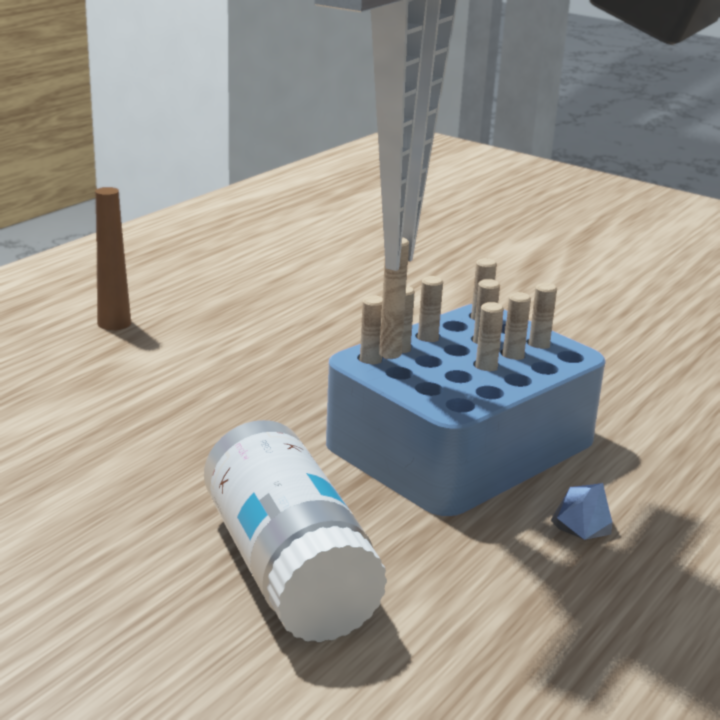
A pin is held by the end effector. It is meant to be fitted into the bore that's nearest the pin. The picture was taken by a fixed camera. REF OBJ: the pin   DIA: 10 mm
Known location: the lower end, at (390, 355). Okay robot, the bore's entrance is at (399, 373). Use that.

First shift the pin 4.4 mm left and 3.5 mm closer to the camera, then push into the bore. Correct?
Not yet. That move goes the wrong way. Shift the pin 4.4 mm right and 3.5 mm closer to the camera. Then slide it straight in.

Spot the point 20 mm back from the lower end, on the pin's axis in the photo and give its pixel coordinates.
(392, 314)

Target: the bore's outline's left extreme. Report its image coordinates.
(385, 372)

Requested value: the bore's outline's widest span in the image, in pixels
28

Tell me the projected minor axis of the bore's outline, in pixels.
13

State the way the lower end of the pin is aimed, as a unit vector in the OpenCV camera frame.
[-0.04, 0.89, 0.45]

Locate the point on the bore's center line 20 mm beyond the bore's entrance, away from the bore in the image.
(402, 332)

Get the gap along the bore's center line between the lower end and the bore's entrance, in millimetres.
6.9

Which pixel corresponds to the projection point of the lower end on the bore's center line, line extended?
(400, 359)

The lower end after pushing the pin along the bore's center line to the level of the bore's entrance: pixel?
(389, 368)
